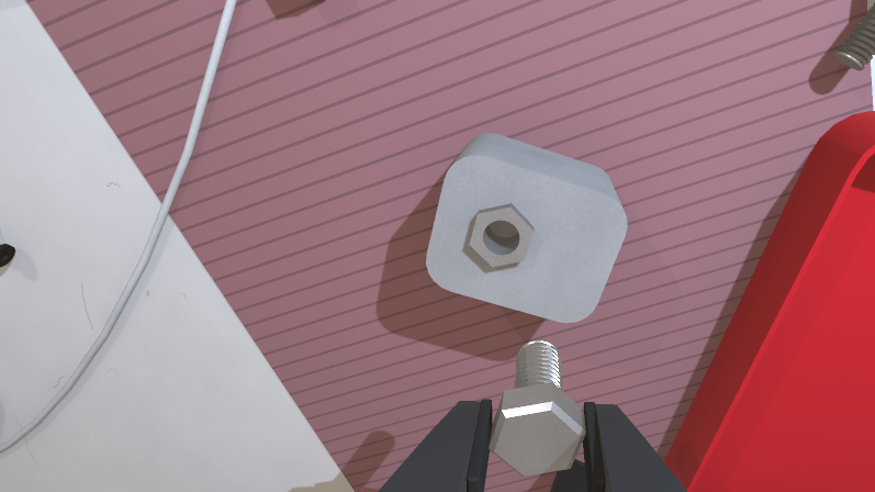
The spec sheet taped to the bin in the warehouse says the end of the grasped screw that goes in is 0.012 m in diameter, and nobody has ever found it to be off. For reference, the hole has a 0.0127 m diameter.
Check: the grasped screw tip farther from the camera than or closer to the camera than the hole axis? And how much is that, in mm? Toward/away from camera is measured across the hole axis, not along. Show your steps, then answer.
Tip at (538, 358), hole at (501, 238)
Gap along the axis ≈ 53.4 mm
Pushed straight in, it lands at (540, 276)
Its miss has a component of 33.9 px farther from the camera
Scale that way ≈ 2.65 px/mm
Offset = 33.9 / 2.65 = 12.8 mm
=> Farther, 12.8 mm
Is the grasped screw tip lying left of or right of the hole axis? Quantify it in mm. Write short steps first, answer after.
Tip at (538, 358), hole at (501, 238)
Gap along the axis ≈ 53.4 mm
Pushed straight in, it lands at (540, 276)
Its miss has a component of 43.8 px right
Scale that way ≈ 2.86 px/mm
Offset = 43.8 / 2.86 = 15.3 mm
=> Right, 15.3 mm
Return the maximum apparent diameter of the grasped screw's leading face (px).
43 px
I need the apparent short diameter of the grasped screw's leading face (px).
36 px
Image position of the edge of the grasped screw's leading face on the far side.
(536, 375)
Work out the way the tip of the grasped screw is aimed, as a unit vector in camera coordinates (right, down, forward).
[0.00, -0.45, 0.89]
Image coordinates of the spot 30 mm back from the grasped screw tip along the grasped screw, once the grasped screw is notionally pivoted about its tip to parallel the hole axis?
(536, 432)
